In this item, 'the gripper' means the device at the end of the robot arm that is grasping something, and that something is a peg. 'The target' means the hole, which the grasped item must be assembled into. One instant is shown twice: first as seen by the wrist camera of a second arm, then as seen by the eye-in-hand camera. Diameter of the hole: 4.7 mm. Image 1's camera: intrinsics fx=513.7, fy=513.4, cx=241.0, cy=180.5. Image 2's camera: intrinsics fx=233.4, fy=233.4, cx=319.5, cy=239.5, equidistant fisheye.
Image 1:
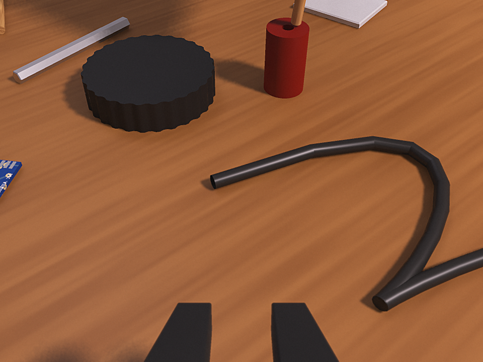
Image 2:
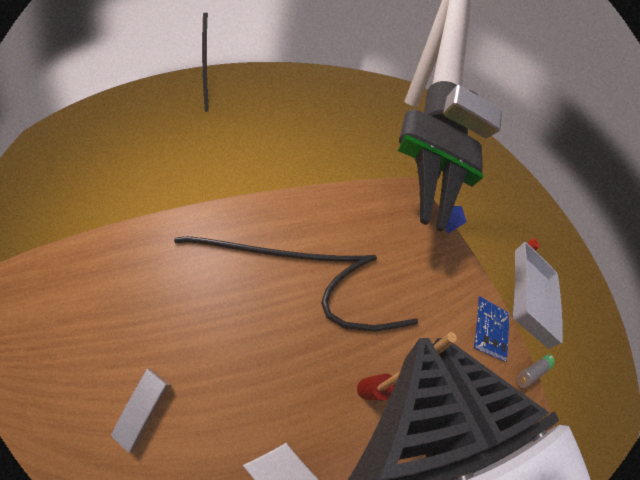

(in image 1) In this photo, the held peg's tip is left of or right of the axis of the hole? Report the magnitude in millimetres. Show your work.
Leading end at x=295, y=22, hole at x=287, y=27
Gap along the axis ≈ 1.5 mm
Pushed straight in, it lands at x=295, y=25
Its miss has a component of 7.6 px right
Scale that way ≈ 2.57 px/mm
Offset = 7.6 / 2.57 = 3.0 mm
=> right, 3.0 mm
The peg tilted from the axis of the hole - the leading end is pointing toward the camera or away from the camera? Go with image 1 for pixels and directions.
away
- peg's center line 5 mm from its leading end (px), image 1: x=298, y=11
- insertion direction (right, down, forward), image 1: [-0.01, 0.72, 0.69]
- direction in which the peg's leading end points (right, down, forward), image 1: [-0.08, 0.58, 0.81]
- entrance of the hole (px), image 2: x=384, y=386
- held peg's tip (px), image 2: x=380, y=387
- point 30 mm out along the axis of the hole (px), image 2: x=410, y=383
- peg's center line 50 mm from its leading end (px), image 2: x=425, y=357
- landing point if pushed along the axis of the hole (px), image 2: x=379, y=388
